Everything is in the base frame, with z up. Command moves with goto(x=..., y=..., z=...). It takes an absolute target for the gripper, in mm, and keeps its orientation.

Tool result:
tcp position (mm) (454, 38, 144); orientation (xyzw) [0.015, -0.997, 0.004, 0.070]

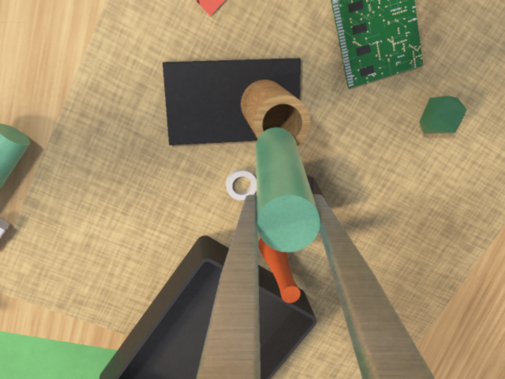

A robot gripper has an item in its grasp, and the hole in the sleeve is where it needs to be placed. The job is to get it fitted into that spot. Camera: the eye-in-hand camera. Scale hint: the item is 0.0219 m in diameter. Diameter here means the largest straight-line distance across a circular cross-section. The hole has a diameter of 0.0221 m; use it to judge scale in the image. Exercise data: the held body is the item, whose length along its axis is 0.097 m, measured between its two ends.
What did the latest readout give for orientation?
[0.015, -0.997, 0.004, 0.070]

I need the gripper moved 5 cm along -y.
goto(x=454, y=-12, z=144)
